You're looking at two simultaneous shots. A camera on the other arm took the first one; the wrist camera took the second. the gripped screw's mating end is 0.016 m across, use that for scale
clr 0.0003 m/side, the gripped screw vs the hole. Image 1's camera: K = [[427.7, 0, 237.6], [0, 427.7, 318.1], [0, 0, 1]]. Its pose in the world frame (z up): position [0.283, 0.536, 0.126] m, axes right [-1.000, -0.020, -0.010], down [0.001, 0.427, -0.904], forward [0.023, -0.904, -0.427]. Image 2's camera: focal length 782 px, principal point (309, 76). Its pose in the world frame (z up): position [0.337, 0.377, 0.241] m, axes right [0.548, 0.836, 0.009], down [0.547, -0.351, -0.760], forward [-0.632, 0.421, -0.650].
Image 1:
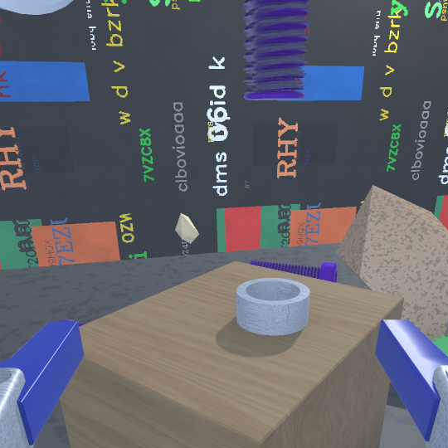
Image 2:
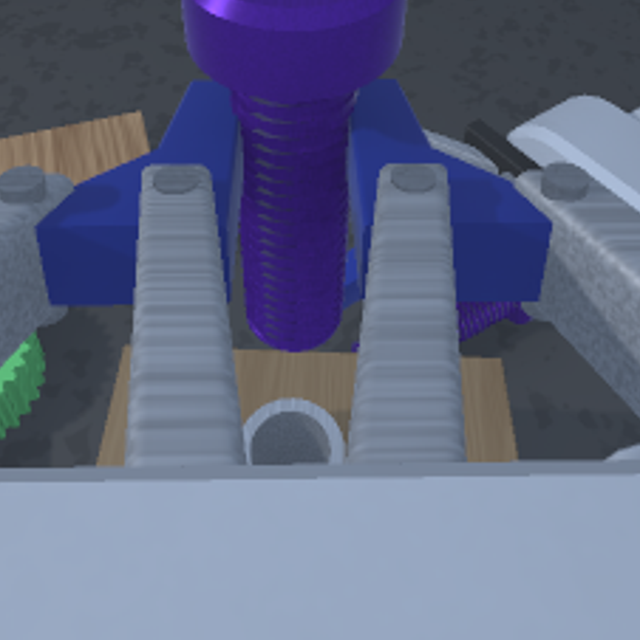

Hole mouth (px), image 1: (272, 290)
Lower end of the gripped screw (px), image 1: (274, 99)
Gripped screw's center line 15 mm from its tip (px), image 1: (276, 28)
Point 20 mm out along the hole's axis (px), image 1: (274, 224)
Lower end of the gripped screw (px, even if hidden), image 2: (294, 310)
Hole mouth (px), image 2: (290, 450)
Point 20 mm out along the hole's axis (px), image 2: (289, 403)
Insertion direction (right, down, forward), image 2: [-0.01, 0.76, 0.65]
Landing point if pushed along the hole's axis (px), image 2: (295, 452)
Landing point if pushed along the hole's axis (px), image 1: (270, 291)
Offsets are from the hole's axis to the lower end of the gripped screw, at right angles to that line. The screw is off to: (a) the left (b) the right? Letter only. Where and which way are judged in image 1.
a
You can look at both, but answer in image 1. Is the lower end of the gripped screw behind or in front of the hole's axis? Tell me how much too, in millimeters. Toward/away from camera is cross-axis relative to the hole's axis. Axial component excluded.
In front, 1 mm
